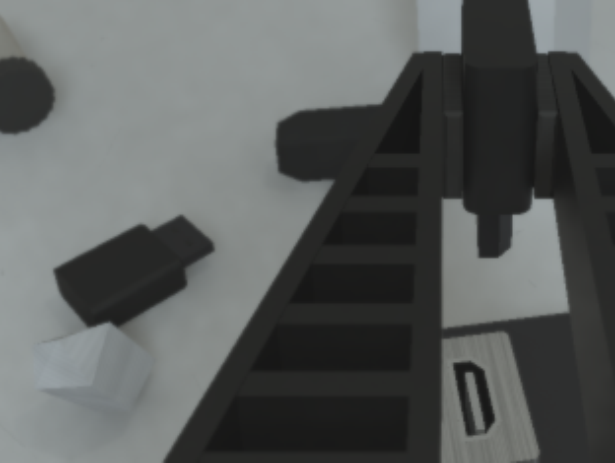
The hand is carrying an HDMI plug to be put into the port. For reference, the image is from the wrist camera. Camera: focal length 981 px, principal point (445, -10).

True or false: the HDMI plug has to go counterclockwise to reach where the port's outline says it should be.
True.
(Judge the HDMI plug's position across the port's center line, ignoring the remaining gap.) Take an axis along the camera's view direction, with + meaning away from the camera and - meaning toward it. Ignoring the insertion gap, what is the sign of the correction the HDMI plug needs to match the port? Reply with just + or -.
+
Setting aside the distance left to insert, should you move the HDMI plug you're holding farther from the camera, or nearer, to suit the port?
Farther
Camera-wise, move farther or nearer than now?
Farther
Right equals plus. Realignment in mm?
-3.0 mm
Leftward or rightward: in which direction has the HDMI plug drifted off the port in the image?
Rightward
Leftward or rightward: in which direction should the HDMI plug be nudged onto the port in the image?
Leftward
